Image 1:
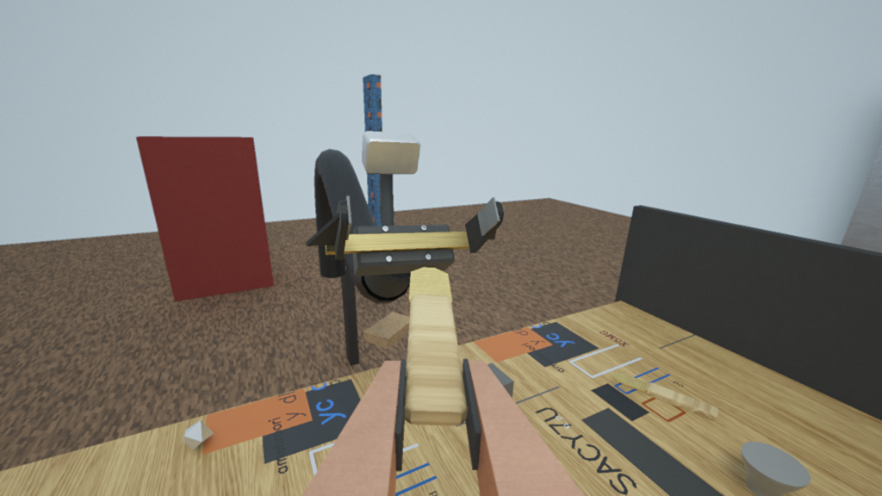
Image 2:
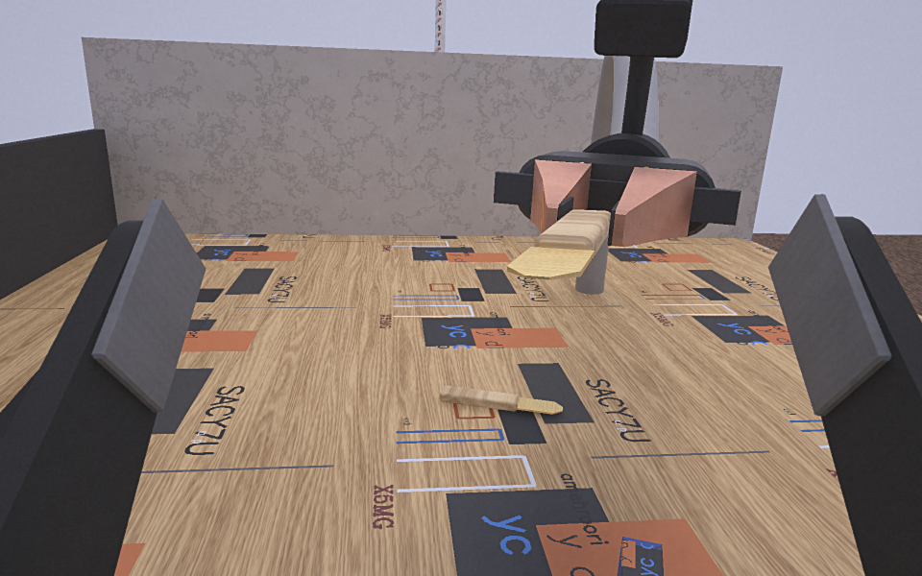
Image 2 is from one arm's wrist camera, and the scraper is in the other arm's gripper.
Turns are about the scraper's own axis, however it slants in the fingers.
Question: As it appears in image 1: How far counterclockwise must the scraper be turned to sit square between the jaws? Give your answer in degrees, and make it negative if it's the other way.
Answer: 3

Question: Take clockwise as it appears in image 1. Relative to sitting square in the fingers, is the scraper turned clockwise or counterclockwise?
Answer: Clockwise

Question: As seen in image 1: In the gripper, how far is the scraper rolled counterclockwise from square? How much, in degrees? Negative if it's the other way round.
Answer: -3
